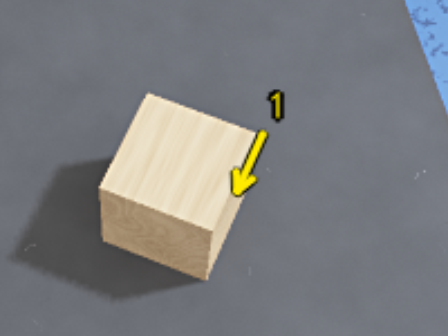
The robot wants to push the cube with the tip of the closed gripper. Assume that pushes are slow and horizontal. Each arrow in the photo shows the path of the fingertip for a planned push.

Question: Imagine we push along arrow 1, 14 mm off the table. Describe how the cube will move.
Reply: It slides, and turns clockwise by about 20° (seen from above).

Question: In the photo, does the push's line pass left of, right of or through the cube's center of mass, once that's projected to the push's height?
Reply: Right of it

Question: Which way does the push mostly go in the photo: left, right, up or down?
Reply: down
